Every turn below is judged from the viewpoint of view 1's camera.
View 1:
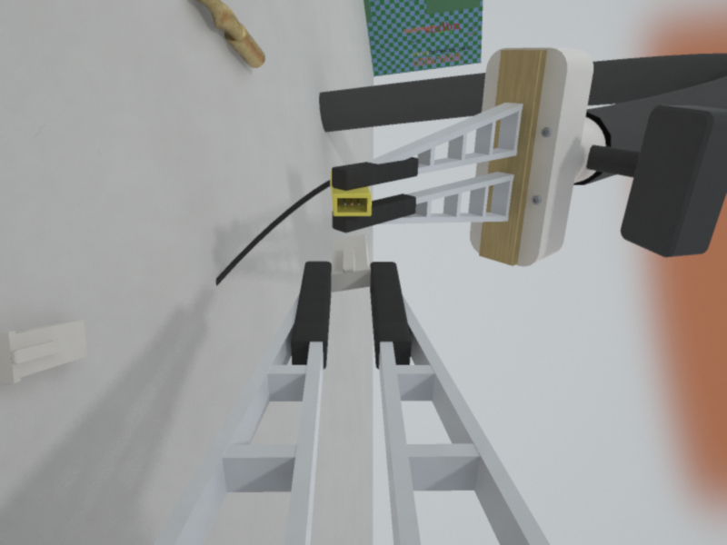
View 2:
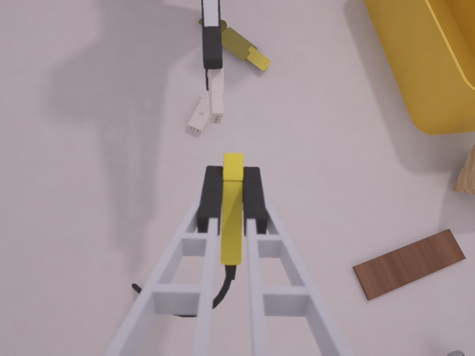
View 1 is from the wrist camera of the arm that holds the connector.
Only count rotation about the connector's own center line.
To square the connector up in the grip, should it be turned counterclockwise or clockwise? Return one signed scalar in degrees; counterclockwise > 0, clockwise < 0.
-10
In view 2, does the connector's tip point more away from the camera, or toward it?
Toward
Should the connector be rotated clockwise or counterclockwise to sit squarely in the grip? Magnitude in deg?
Clockwise, 10°
